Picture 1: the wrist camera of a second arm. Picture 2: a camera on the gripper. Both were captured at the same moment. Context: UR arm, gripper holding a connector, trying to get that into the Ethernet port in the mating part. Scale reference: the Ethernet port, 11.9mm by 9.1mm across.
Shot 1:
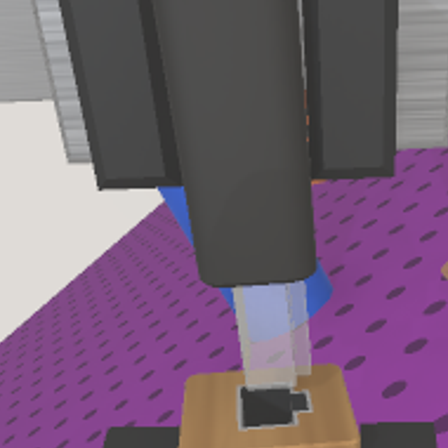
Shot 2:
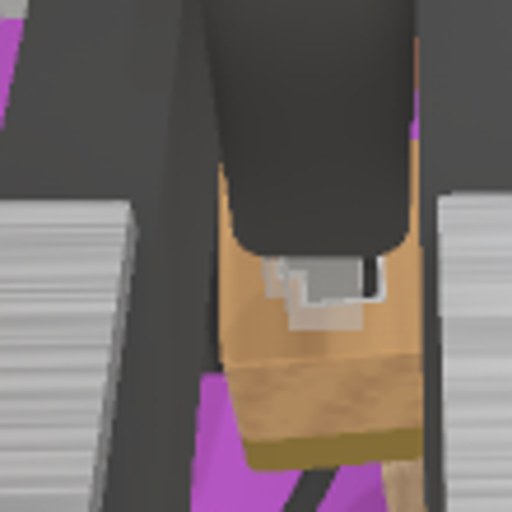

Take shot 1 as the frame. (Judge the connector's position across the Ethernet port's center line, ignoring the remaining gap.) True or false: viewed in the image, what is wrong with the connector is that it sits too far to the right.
True

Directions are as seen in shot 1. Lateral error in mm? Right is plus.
1.3 mm

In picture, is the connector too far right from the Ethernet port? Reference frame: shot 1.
Yes

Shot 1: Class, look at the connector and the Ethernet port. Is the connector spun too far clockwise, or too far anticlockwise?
clockwise

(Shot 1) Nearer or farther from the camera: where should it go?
nearer

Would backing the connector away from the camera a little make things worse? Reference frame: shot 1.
Yes

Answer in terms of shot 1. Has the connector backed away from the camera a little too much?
Yes

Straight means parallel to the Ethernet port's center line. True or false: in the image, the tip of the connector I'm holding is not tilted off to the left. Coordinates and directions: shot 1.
True

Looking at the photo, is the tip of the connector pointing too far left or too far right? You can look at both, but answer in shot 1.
It's pointing too far right.

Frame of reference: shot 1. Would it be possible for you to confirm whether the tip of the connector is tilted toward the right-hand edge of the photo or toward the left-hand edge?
It is tilted toward the right-hand edge.
